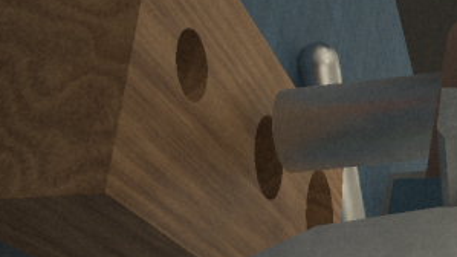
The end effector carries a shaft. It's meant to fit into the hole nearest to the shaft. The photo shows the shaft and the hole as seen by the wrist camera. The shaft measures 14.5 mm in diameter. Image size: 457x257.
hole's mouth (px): (269, 157)
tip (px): (288, 131)
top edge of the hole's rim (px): (267, 115)
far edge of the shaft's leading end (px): (302, 130)
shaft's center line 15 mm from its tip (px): (373, 122)
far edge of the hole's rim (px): (282, 156)
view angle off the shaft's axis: 70°
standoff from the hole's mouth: 4.3 mm
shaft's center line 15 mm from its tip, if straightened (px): (374, 126)
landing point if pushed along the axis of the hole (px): (263, 132)
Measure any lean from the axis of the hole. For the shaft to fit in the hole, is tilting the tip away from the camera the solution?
No
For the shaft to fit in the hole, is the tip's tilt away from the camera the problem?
Yes
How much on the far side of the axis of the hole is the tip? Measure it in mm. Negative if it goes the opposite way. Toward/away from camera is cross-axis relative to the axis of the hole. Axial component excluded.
-2.5
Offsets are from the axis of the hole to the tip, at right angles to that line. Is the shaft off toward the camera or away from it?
toward
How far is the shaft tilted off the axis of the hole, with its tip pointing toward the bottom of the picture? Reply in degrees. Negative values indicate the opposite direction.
2
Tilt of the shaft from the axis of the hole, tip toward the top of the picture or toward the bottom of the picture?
down
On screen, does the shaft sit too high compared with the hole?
Yes
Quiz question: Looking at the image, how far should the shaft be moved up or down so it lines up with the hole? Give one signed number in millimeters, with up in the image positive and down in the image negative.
-4.3 mm
